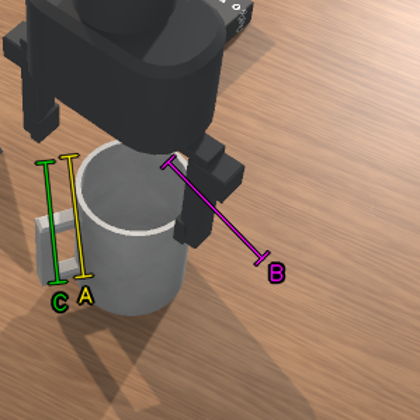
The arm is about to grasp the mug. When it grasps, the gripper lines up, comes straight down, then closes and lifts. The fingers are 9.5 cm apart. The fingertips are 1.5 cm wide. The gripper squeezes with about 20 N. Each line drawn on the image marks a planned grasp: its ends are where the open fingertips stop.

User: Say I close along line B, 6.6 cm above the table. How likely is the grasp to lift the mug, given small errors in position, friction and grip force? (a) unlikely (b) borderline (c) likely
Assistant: a
